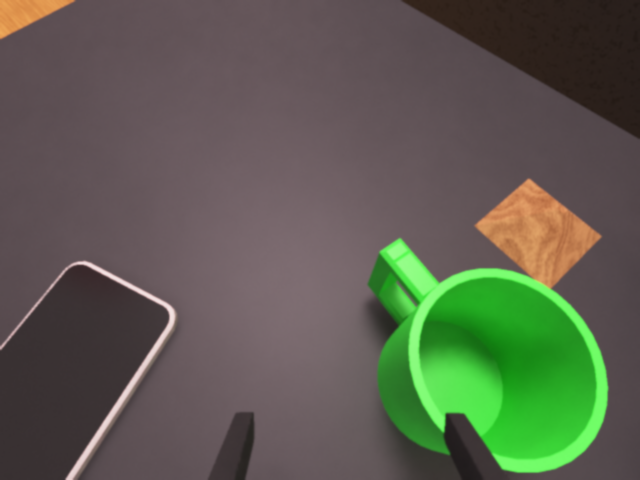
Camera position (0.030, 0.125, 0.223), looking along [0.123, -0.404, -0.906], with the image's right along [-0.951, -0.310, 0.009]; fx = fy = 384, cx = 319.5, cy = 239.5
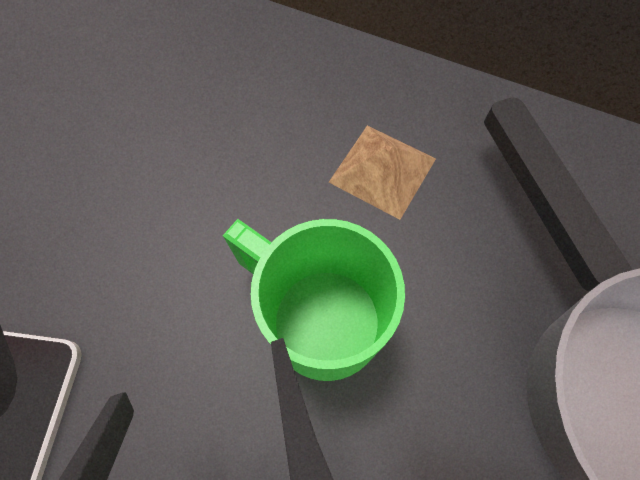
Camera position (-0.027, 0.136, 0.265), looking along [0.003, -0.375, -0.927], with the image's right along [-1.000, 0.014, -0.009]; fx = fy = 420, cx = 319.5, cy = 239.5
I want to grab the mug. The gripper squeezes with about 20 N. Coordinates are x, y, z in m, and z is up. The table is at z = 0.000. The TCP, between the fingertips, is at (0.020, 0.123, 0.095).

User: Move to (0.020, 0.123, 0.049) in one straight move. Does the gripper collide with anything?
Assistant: Yes.

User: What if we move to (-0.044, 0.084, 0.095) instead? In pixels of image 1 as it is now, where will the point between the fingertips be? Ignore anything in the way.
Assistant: (575, 364)

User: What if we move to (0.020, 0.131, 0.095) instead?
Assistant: (342, 452)

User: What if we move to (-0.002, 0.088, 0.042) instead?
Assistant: (407, 357)

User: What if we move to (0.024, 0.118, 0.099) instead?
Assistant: (341, 401)
